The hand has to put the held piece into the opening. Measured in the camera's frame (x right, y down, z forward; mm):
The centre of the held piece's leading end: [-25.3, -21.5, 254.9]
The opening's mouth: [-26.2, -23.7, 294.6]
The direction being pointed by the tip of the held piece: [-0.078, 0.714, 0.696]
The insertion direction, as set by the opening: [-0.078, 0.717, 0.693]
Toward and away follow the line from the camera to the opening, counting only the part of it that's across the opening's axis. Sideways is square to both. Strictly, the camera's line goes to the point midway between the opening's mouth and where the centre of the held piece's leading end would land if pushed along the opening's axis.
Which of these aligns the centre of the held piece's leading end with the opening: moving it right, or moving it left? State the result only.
Right

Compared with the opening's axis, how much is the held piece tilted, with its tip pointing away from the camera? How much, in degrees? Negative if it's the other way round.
0.2

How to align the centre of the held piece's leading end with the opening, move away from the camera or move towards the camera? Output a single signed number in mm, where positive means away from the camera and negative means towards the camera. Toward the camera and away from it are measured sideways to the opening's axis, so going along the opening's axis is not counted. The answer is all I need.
29.9
